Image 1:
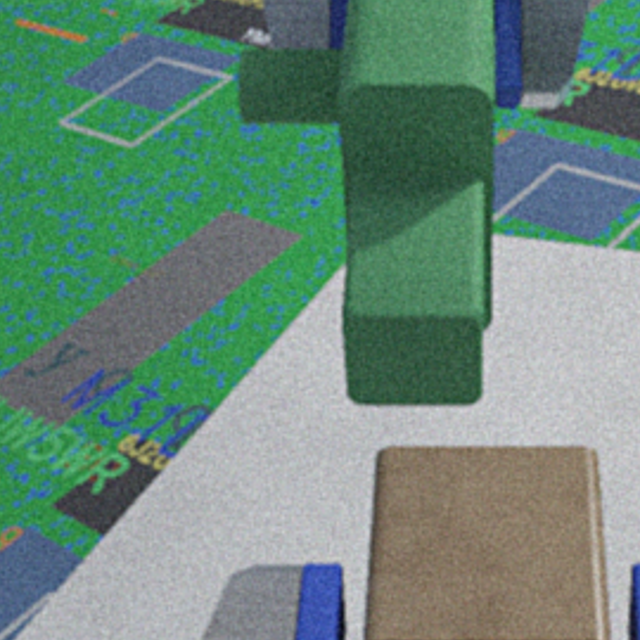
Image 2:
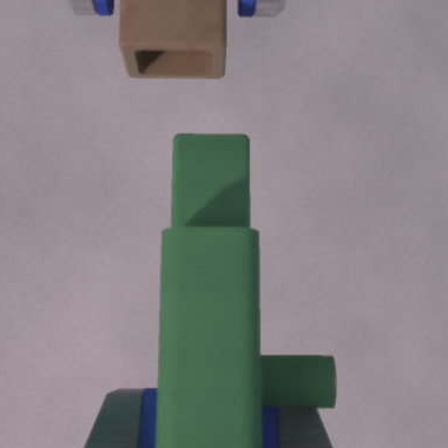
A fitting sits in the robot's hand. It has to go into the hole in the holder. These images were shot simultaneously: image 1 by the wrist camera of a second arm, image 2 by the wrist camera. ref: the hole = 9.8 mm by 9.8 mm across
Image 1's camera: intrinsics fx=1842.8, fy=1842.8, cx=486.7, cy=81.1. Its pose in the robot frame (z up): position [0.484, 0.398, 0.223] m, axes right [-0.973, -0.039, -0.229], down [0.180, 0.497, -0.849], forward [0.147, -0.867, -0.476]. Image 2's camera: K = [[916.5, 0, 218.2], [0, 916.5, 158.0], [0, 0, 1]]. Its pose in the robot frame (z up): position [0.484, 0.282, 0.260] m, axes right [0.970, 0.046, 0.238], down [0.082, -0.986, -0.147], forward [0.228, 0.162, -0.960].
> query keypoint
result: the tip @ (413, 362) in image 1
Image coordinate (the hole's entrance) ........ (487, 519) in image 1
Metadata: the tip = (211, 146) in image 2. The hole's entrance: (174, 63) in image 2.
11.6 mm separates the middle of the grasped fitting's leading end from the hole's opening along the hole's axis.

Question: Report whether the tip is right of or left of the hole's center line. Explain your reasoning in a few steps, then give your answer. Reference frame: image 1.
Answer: Tip at (413, 362), hole at (487, 519)
Gap along the axis ≈ 11.6 mm
Pushed straight in, it lands at (407, 493)
Its miss has a component of 80.7 px left
Scale that way ≈ 16.4 px/mm
Offset = 80.7 / 16.4 = 4.9 mm
Final answer: Left

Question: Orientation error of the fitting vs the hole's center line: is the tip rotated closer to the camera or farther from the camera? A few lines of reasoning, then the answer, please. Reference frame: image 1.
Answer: Tip at (413, 362)
30 mm back along its center line: (425, 73)
If it were straight, that would be at (425, 104)
The difference has a component of 31.8 px closer to the camera
At about 10.49 px/mm, that's 31.8 / 10.49 = 3.0 mm
Its rear end leans asin(3.0 / 30) = 6° that way, so its tip points farther from the camera
Final answer: Farther

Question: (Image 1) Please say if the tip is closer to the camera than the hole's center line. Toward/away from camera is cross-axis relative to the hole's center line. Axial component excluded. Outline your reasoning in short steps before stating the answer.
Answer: Image 1: tip at (413, 362), hole at (487, 519)
Image 2: tip at (211, 146), hole at (174, 63)
Let g be the gap along the axis, d the offset away from image 1's camera, and s the offset to the right in image 1
s ≈ -4.9 mm
In image 1 it looks 10.1 mm out along the axis: 0.73 g - 0.68 d - 0.02 s = 10.1
In image 2 it looks 10.1 mm out along the axis: 0.94 g + 0.33 d + 0.02 s = 10.1
Solving: g = 11.6 mm, d = -2.2 mm
Final answer: Yes
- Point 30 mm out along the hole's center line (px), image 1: (487, 217)
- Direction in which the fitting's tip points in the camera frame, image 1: [0.00, 0.64, -0.77]
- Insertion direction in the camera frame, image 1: [0.00, 0.56, -0.83]
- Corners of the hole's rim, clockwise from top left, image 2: (133, 49), (212, 50), (212, 75), (139, 74)
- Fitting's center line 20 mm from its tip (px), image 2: (209, 307)
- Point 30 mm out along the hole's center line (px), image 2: (170, 296)
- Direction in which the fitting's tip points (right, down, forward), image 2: [0.01, -0.94, 0.33]
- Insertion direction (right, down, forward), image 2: [0.01, -0.97, 0.23]
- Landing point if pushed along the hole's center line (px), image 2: (211, 57)
